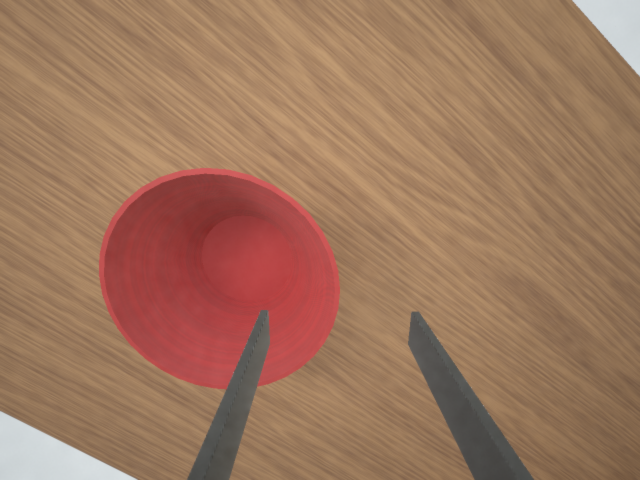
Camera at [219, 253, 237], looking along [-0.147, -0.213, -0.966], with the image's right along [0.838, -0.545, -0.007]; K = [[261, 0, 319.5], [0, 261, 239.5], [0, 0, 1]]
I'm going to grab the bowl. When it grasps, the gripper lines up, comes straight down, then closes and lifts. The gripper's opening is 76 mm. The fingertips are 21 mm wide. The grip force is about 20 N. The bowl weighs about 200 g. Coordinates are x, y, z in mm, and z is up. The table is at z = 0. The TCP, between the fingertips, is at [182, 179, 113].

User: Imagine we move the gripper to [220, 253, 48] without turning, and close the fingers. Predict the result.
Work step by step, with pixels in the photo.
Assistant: Open fingertips: [269, 170] and [377, 170]
Their height above the table: 48 mm
Way in: a finger hits the bowl at [262, 187].
Answer: A finger hits the bowl on the way in.
